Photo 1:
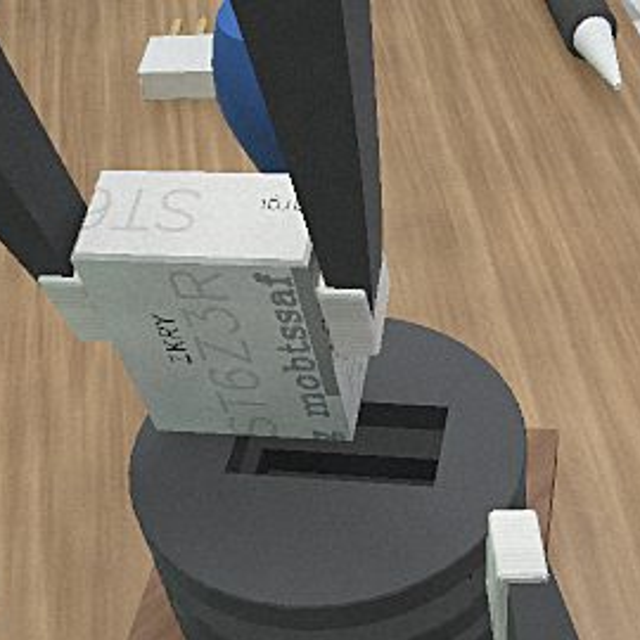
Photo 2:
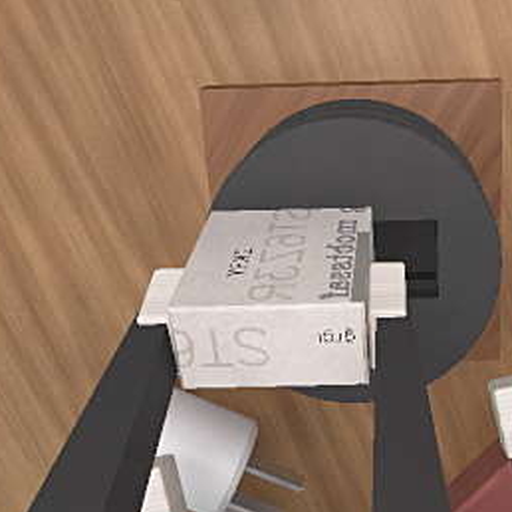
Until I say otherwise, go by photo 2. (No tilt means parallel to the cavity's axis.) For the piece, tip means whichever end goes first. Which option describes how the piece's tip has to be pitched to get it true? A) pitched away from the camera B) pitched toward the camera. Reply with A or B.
A

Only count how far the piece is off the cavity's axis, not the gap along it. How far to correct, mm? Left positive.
-15 mm

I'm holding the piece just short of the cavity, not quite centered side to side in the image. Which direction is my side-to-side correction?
Rightward.

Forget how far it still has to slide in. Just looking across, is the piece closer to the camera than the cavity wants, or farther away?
closer
